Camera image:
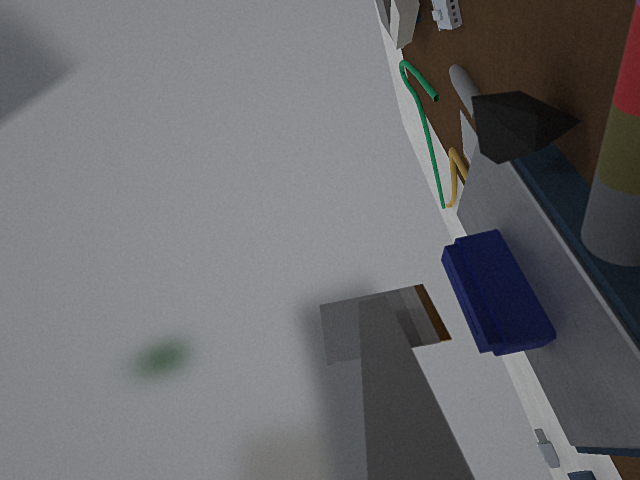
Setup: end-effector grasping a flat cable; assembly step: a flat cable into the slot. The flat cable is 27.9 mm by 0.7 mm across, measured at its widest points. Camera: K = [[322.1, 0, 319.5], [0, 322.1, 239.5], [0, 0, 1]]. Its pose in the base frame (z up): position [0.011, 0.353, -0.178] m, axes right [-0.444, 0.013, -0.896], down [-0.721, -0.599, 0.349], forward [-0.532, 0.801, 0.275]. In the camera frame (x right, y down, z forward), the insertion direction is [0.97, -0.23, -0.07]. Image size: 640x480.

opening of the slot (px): (461, 297)
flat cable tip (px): (436, 309)
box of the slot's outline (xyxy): [447, 263, 477, 334]
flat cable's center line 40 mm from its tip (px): (332, 330)
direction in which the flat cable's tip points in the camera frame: [0.98, -0.20, -0.02]
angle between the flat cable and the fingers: 86.7°
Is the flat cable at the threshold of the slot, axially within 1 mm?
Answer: no
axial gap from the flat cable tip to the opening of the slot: 11.0 mm
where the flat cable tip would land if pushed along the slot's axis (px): (465, 303)
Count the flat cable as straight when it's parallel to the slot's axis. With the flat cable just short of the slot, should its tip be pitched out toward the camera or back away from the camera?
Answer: Out toward the camera
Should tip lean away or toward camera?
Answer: toward
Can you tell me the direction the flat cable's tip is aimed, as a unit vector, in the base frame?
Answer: [-0.27, 0.11, -0.95]
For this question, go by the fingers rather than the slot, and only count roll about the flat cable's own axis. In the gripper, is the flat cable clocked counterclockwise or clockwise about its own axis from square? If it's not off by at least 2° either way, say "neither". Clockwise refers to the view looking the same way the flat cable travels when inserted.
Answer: clockwise
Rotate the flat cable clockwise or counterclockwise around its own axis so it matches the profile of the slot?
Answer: clockwise
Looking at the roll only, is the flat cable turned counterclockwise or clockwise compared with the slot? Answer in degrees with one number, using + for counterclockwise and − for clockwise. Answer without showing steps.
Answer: +21.9
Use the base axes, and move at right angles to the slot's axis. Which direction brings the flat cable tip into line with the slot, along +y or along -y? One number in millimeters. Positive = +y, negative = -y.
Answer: +3.1
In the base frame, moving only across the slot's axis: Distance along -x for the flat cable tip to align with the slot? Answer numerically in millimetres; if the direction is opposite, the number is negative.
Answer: -0.1
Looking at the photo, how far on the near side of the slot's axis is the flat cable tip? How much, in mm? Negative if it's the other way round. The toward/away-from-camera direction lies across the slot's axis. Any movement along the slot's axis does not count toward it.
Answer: +2.0
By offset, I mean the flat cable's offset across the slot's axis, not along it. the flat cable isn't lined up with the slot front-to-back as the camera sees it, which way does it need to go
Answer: back, away from the camera
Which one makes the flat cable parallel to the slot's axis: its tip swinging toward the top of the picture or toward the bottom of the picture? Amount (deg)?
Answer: up, 0.7°
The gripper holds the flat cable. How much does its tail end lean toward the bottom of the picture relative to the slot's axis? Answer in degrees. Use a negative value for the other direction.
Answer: -0.7
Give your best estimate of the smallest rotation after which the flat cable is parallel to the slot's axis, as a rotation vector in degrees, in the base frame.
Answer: [-1, -3, 0]
